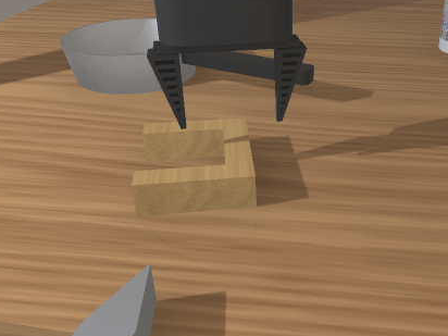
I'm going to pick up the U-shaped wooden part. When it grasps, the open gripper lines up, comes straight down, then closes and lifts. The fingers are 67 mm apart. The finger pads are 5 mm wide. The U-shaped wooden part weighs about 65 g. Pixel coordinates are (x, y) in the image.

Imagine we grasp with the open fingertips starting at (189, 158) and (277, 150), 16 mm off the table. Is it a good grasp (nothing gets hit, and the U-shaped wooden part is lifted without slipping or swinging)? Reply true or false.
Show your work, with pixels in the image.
Way in: clear.
The fingers overlap it by 9 mm from their tips.
Width at the pads: 19 mm
Once gripped, the pads press on it head-on.
Weight: about 65 g
Center of mass: (207, 161), 23 mm horizontally from the middle of where it's gripped
The pads can hold that.
Answer: true
